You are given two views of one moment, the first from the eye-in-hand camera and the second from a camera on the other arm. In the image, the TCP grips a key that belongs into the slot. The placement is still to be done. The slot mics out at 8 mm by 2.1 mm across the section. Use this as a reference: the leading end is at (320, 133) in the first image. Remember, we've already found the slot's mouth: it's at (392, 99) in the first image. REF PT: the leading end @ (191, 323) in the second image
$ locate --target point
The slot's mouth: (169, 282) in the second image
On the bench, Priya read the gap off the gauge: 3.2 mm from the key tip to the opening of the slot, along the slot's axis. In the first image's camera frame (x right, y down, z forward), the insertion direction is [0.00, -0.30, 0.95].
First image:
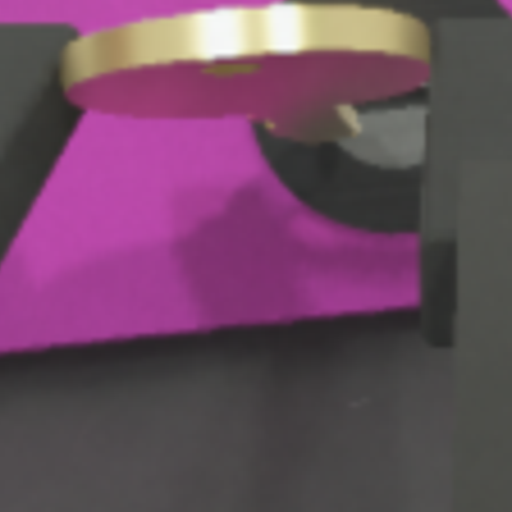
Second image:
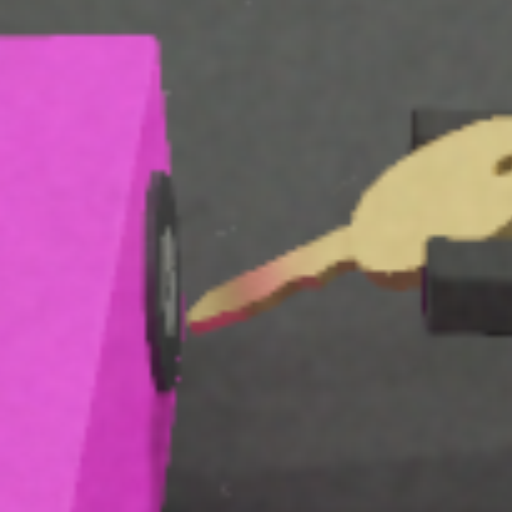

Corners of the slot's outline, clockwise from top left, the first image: (349, 94), (433, 84), (435, 105), (353, 114)
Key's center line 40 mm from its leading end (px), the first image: (241, 57)
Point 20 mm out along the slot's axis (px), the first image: (380, 176)
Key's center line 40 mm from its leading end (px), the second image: (485, 186)
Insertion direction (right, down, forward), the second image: [-1.00, 0.02, 0.00]
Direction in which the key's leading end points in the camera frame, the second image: [-0.88, 0.40, 0.27]
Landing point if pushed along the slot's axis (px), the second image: (165, 324)
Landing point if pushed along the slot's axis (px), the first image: (323, 121)

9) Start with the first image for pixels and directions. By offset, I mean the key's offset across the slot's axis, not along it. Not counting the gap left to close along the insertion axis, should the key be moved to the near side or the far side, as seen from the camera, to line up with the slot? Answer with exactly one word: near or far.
near

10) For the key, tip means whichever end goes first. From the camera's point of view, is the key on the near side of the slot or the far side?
The far side.

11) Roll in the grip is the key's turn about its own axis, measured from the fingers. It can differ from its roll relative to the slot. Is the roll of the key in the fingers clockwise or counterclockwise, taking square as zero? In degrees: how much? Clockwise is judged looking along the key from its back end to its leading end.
Counterclockwise, 5°

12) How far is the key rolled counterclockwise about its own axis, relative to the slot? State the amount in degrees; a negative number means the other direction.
-1

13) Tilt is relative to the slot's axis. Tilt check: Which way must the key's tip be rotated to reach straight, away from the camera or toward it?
The tip must be rotated 26° toward the camera.

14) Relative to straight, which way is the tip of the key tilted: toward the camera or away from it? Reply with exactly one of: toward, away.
away

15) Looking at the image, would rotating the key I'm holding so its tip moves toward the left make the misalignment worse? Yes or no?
No
